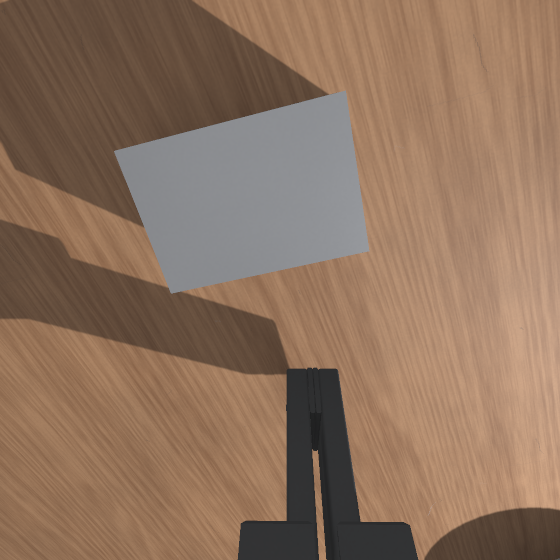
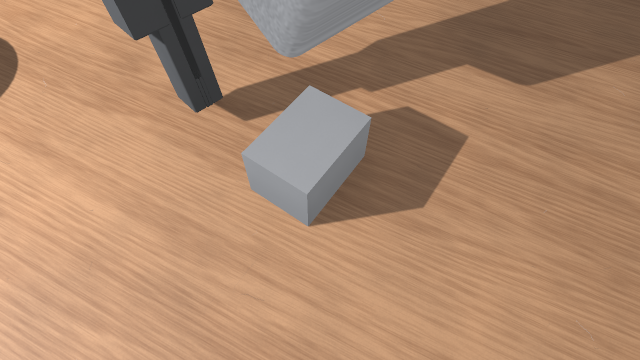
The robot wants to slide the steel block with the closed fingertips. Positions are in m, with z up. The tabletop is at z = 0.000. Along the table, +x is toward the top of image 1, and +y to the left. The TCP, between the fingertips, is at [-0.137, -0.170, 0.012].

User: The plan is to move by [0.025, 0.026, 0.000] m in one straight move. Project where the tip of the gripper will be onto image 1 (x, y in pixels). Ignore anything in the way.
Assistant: [234, 326]

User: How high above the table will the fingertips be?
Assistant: 0.012 m

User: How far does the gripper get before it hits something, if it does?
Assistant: All the way
